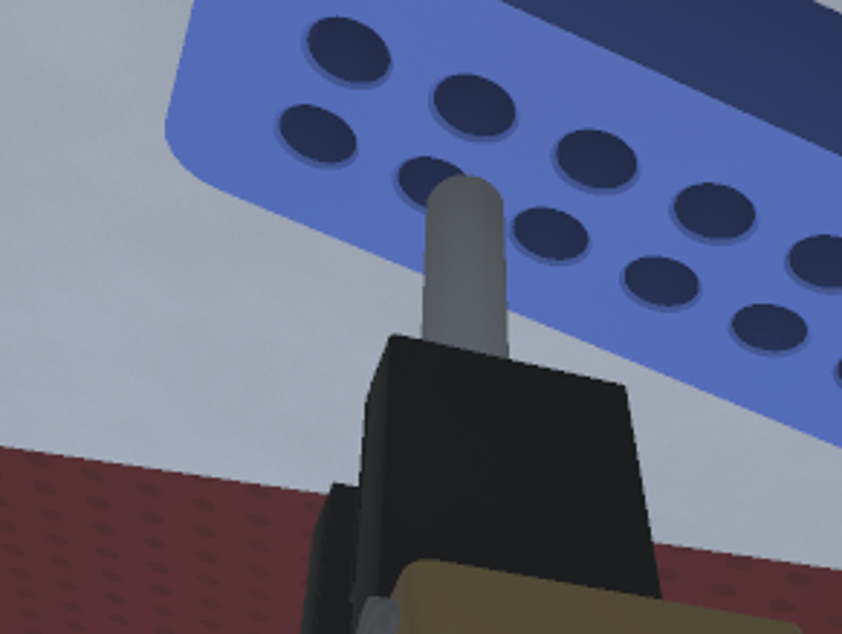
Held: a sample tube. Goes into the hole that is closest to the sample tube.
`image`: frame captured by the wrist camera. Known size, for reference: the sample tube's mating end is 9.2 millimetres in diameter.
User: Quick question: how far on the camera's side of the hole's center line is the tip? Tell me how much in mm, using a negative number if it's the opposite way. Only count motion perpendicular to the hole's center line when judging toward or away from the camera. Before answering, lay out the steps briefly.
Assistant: Tip at (465, 202), hole at (473, 109)
Gap along the axis ≈ 12.9 mm
Pushed straight in, it lands at (492, 129)
Its miss has a component of 12.0 px away from the camera
Scale that way ≈ 5.53 px/mm
Offset = 12.0 / 5.53 = 2.2 mm
Answer: -2.2

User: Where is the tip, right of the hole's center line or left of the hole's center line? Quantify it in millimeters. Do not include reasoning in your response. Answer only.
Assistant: Right, 3.1 mm

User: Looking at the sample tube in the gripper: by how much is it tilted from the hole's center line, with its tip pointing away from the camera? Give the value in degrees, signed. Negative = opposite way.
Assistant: +15
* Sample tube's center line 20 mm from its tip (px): (464, 313)
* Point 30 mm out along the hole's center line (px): (402, 291)
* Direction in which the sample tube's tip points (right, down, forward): [-0.09, -0.60, 0.80]
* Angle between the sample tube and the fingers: 0°
